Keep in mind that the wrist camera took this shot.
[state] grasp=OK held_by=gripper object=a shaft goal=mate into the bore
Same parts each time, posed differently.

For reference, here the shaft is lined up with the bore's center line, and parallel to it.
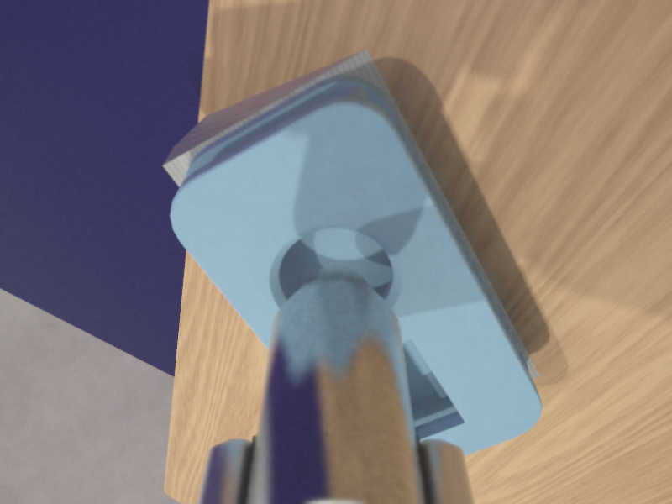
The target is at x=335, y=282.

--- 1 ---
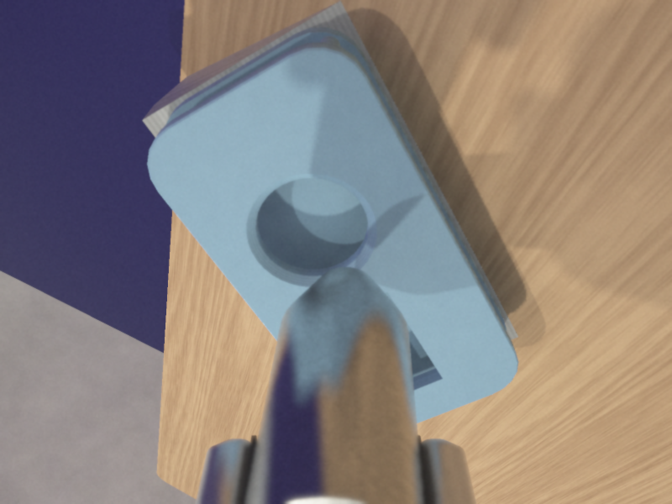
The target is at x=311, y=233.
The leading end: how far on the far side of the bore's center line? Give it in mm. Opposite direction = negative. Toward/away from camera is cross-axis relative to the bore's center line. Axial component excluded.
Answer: 8.7
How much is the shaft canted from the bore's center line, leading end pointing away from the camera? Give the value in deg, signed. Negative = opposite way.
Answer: 0
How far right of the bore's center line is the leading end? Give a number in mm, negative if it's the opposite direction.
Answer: 8.2
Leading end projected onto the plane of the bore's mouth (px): x=345, y=265

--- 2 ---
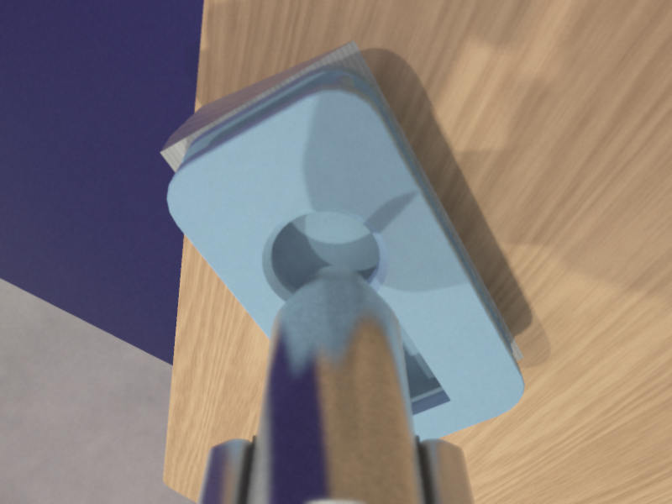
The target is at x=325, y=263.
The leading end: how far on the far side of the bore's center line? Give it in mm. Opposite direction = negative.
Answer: -0.1
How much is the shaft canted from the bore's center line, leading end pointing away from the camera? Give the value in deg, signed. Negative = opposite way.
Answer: 0
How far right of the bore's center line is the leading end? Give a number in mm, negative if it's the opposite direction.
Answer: 2.6
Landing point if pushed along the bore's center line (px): x=335, y=263

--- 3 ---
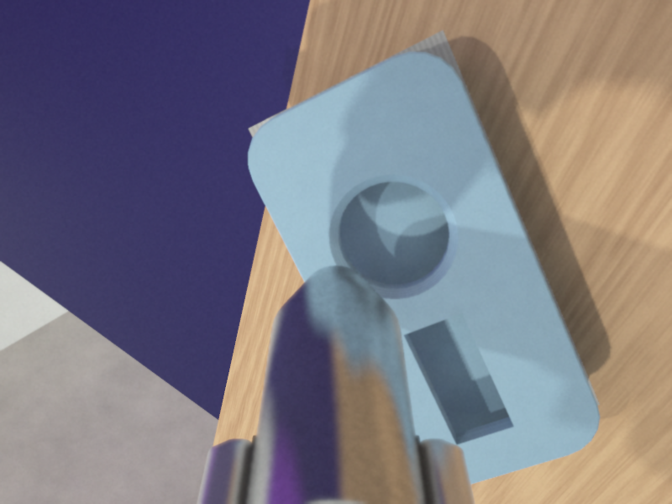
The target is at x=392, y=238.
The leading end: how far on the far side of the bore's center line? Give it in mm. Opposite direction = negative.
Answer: 12.6
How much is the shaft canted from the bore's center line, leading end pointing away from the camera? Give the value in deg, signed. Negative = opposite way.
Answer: -12
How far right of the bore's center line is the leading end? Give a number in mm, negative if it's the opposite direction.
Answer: -8.3
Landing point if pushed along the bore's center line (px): x=343, y=274

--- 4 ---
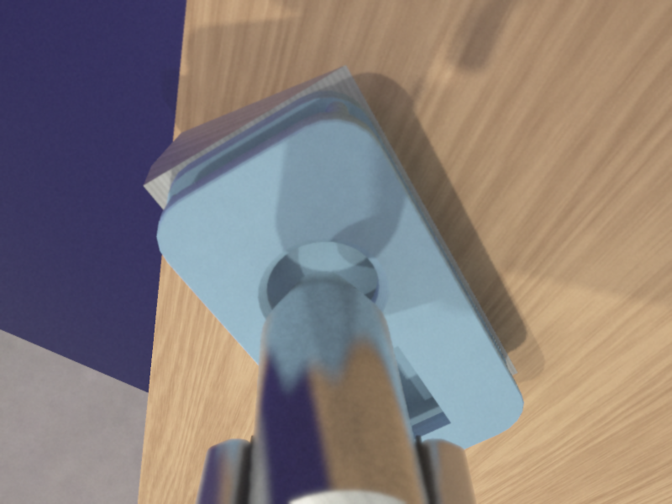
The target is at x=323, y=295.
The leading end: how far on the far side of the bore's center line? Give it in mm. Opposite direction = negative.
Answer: -2.0
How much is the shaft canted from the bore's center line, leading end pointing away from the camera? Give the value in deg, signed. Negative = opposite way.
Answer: 2
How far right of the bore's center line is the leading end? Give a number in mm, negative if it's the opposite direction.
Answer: -0.5
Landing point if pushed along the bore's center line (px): x=321, y=288

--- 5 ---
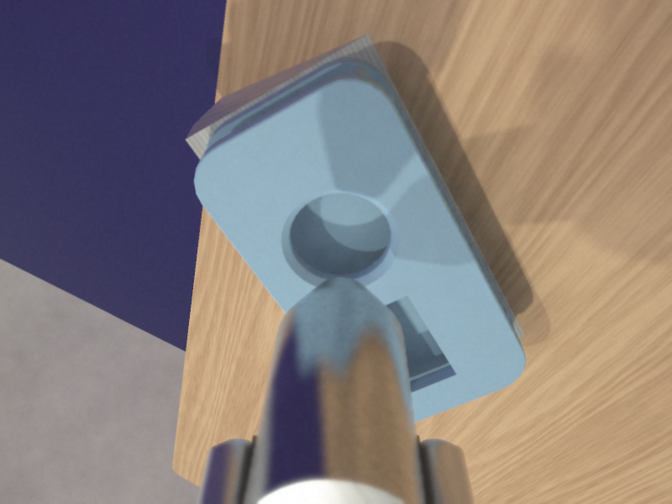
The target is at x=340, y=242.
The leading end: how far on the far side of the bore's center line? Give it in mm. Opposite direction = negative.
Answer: 2.3
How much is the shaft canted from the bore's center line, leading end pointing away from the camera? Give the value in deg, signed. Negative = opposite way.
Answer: 5
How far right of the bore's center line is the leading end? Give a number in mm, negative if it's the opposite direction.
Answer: 0.1
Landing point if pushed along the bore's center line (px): x=340, y=250

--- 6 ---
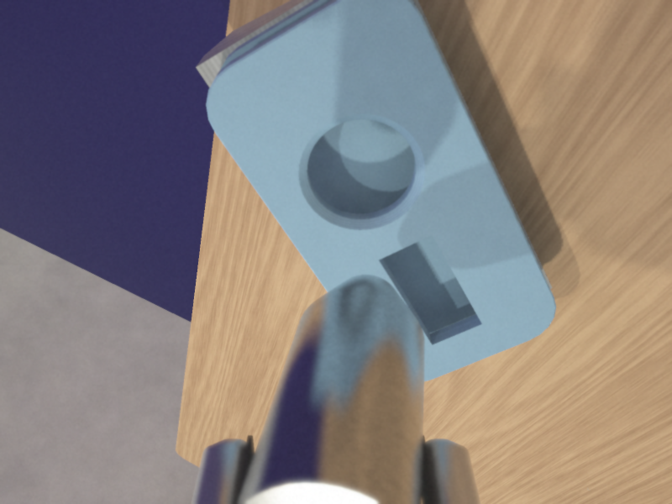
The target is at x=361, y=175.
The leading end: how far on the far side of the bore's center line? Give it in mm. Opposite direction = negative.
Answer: 20.6
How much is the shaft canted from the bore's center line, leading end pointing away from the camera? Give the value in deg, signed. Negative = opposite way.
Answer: 4
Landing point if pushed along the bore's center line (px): x=363, y=247

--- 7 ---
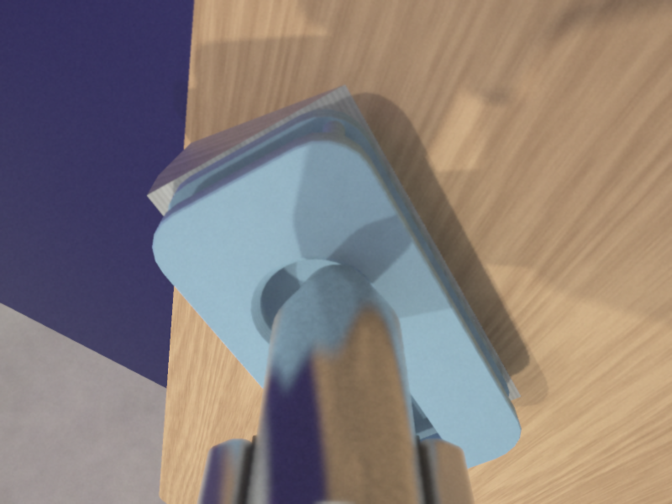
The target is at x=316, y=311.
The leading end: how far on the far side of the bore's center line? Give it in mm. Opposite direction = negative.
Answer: -7.9
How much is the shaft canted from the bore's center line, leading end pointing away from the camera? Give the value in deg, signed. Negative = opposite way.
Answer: 0
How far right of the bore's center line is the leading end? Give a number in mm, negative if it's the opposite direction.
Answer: 4.7
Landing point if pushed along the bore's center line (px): x=336, y=284
